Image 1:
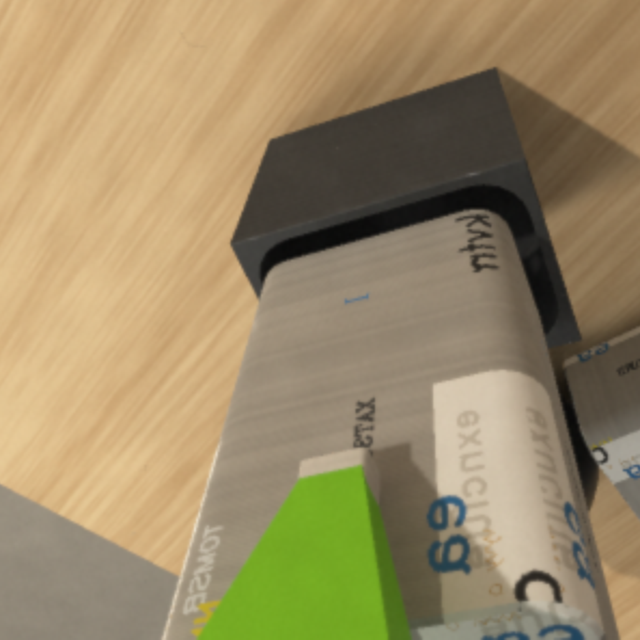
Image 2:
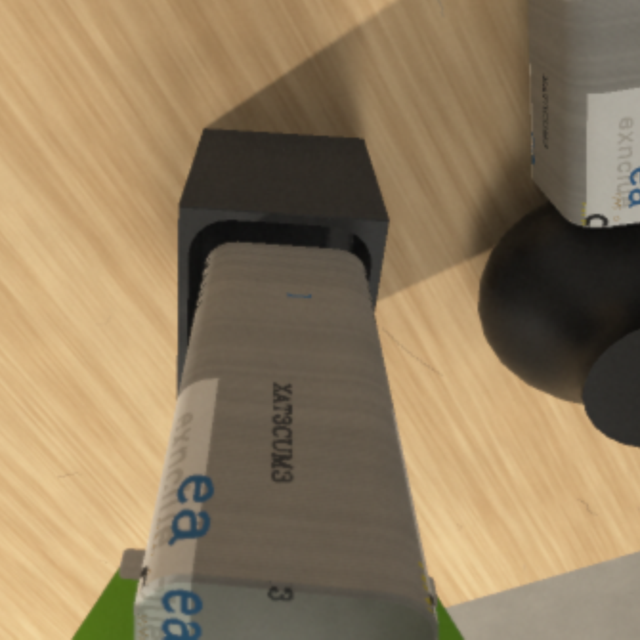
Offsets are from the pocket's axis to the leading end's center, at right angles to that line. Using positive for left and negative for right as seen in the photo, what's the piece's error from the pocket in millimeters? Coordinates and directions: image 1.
+1 mm
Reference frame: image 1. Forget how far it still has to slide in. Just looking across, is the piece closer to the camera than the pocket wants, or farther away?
farther away
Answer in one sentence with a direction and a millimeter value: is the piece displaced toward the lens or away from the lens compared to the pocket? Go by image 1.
It is displaced 2 mm away from the lens.
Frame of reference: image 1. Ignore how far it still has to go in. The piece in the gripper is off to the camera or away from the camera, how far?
Away from the camera, 2 mm.
